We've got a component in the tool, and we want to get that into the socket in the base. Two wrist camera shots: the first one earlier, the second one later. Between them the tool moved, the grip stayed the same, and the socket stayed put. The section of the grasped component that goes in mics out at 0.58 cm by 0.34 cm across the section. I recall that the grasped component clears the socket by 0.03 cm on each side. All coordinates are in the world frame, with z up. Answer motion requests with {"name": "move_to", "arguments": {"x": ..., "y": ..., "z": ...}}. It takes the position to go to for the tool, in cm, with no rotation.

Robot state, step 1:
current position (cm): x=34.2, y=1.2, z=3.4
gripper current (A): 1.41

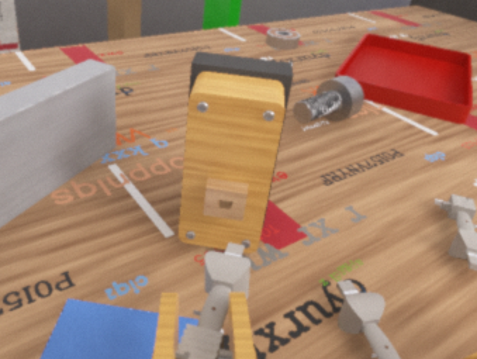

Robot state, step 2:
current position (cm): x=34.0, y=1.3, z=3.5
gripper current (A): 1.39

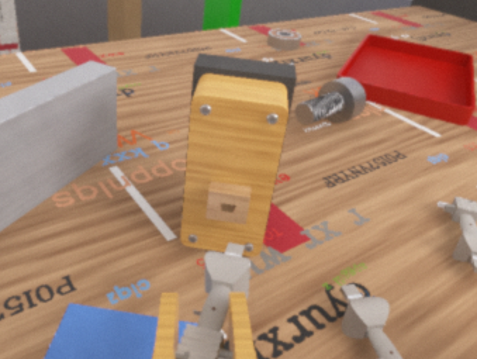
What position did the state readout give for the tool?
x=34.0, y=1.3, z=3.5

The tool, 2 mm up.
{"name": "move_to", "arguments": {"x": 34.0, "y": 1.3, "z": 3.7}}
